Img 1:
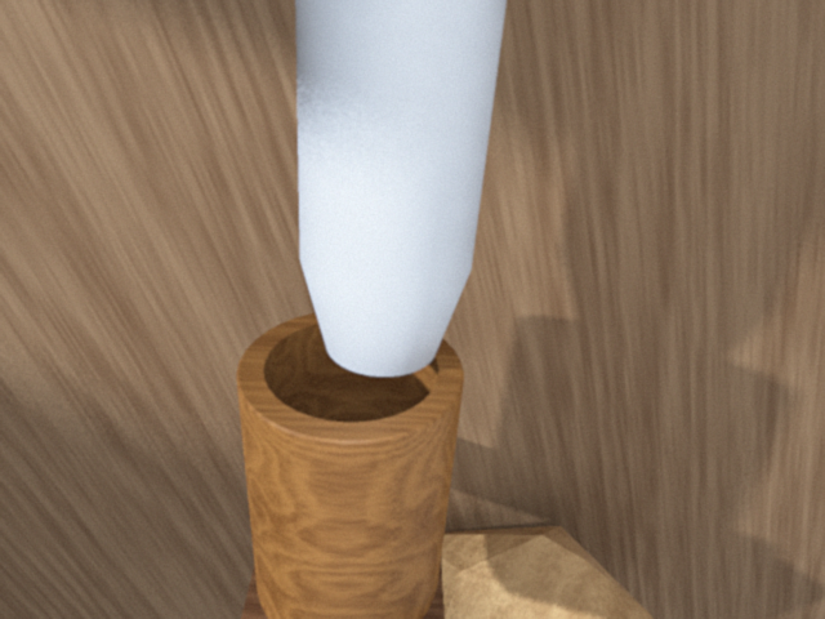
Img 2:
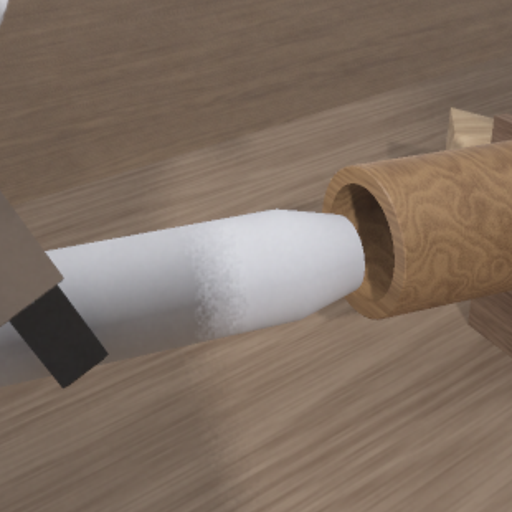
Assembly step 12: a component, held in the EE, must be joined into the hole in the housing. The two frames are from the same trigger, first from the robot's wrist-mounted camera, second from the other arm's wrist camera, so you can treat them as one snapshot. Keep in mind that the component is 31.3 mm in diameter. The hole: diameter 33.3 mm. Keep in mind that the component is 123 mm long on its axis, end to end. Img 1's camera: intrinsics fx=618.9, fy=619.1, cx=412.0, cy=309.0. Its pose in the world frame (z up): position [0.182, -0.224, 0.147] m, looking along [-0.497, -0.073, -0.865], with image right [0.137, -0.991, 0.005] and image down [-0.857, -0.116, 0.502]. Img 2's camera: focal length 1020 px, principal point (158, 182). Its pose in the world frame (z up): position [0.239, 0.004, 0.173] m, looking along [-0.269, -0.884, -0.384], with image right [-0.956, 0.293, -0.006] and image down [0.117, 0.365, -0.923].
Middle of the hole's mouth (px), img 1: (352, 365)
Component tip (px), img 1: (381, 344)
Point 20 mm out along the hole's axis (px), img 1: (354, 271)
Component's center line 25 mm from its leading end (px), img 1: (388, 226)
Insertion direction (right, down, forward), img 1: [-0.06, 0.86, 0.50]
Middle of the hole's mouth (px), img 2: (360, 242)
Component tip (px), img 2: (344, 253)
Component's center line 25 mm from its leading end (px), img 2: (264, 269)
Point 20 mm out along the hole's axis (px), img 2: (296, 255)
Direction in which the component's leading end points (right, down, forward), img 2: [0.93, -0.16, 0.32]
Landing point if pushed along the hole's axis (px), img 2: (348, 252)
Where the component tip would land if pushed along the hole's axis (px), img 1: (381, 350)
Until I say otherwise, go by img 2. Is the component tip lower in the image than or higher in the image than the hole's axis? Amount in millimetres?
2 mm lower
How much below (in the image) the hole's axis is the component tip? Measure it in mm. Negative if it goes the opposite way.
2
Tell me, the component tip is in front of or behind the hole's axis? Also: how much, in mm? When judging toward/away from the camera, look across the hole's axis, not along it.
7 mm behind
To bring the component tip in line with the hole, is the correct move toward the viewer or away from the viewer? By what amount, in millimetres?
7 mm toward
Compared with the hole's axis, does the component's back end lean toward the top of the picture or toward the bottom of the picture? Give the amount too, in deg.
1° down
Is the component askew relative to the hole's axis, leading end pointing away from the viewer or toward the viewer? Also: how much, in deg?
1° toward
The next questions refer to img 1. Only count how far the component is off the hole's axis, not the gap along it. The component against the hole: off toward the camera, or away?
away
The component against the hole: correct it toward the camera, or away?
toward the camera
